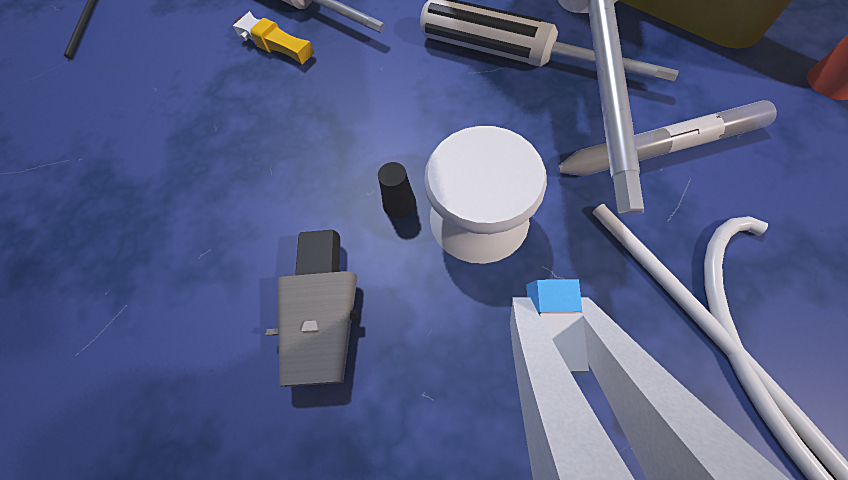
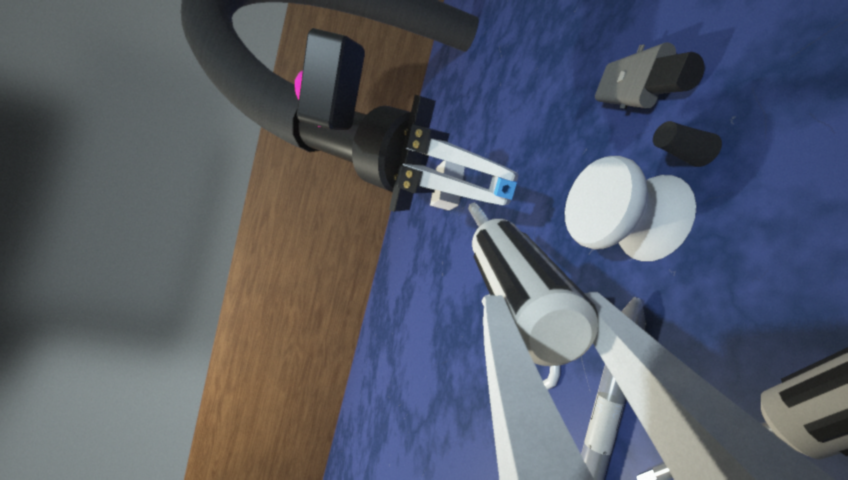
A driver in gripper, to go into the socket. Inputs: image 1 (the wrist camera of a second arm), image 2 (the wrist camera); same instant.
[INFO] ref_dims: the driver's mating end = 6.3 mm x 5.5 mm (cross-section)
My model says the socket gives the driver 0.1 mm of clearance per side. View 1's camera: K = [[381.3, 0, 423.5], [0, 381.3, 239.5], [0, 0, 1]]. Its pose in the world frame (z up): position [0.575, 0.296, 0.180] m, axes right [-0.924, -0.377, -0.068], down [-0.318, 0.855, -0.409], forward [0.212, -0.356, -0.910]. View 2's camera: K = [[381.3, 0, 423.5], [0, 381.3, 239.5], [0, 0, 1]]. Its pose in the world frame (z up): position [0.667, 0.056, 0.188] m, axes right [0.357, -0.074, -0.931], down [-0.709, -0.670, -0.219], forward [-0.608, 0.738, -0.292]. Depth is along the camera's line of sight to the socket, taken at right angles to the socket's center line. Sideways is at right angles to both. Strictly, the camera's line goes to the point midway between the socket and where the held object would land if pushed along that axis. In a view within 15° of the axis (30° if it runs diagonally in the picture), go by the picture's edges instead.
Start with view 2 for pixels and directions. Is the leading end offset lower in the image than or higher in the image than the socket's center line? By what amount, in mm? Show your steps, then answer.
Leading end at (473, 207), socket at (506, 189)
Gap along the axis ≈ 13.6 mm
Pushed straight in, it lands at (470, 202)
Its miss has a component of 13.1 px toward the bottom of the picture
Scale that way ≈ 1.54 px/mm
Offset = 13.1 / 1.54 = 8.5 mm
Final answer: lower, 8.5 mm
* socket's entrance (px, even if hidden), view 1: (551, 282)
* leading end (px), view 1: (631, 213)
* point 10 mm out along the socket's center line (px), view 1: (548, 247)
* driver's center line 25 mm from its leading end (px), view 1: (617, 119)
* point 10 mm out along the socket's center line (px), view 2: (510, 192)
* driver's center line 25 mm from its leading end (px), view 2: (480, 217)
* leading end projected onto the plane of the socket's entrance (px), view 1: (639, 269)
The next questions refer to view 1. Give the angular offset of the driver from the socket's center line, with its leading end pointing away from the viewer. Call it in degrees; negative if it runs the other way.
0
